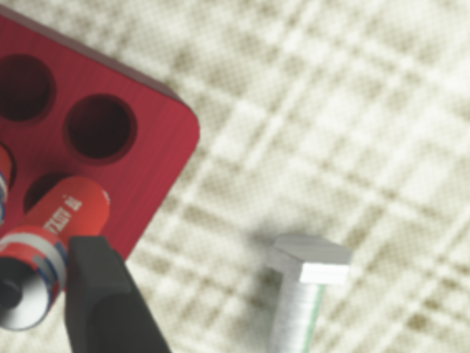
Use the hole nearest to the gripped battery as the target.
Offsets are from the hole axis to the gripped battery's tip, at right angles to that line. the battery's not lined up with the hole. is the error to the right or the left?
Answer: to the right
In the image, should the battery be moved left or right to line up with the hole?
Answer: Left
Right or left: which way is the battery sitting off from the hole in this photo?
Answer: right
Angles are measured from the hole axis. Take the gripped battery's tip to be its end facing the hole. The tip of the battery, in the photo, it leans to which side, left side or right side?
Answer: right
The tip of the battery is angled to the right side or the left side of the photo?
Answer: It is angled to the right side.
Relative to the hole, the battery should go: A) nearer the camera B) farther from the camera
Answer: B
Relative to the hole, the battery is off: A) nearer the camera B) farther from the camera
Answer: A
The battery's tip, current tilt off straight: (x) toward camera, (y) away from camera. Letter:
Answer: y
